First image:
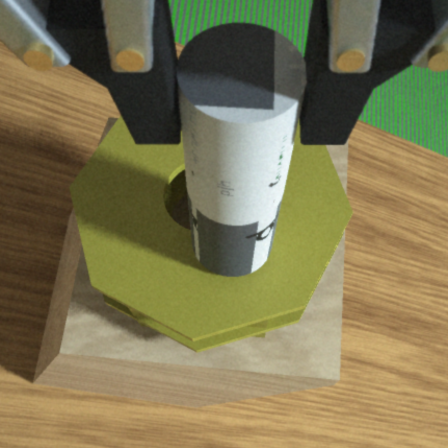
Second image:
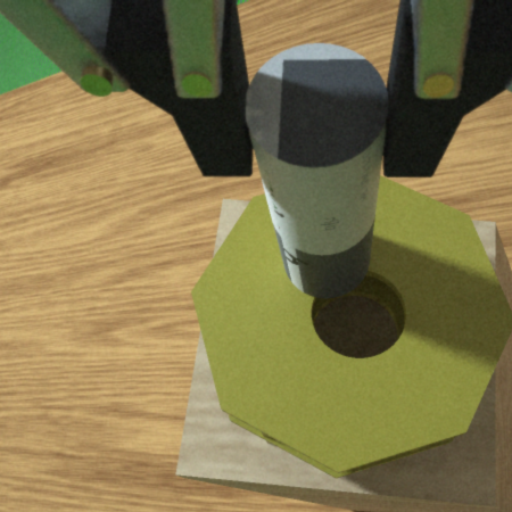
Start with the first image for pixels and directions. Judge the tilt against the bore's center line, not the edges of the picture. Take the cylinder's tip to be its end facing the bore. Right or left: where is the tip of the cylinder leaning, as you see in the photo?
left

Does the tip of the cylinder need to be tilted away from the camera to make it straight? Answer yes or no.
yes

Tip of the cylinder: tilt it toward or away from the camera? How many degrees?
Away, 4°

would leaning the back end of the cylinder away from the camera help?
no

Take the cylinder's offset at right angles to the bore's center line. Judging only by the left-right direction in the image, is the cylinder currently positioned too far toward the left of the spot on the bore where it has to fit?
No

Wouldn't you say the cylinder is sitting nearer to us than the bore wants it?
Yes
